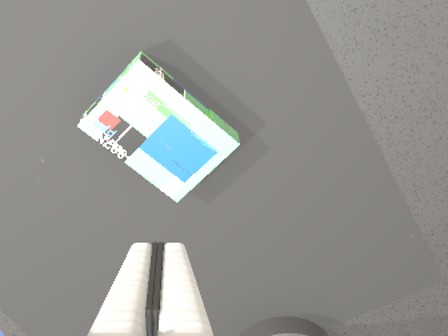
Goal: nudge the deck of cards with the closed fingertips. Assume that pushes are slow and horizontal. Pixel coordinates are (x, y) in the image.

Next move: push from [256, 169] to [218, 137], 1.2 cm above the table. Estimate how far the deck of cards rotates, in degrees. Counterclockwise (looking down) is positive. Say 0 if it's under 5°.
11
